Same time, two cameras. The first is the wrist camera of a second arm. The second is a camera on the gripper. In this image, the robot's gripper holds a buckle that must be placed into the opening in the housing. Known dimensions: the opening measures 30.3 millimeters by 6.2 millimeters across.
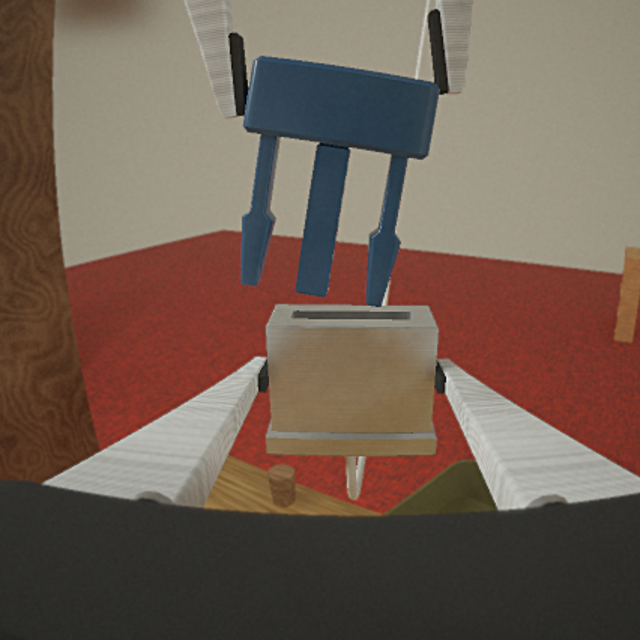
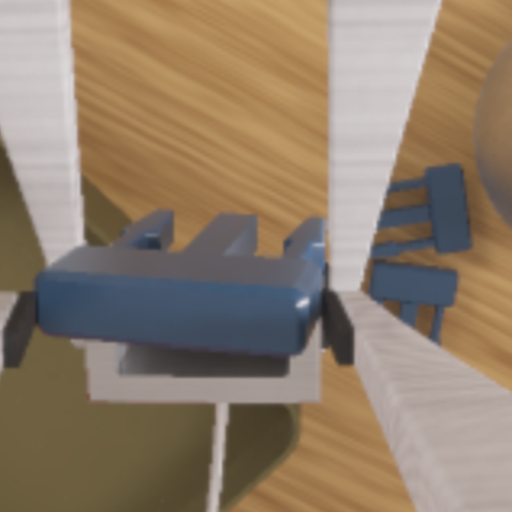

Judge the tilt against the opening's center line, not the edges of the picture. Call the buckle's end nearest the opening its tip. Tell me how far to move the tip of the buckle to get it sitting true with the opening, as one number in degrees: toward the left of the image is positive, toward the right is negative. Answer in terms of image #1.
-8.9°
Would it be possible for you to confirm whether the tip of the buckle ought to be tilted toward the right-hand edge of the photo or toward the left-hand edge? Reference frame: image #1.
It ought to be tilted toward the right-hand edge.
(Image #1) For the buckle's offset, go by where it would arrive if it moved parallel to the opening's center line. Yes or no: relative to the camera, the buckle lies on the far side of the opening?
No
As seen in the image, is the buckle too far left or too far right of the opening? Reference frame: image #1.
Too far left
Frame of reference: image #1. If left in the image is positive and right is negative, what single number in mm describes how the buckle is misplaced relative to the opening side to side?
+8.7 mm
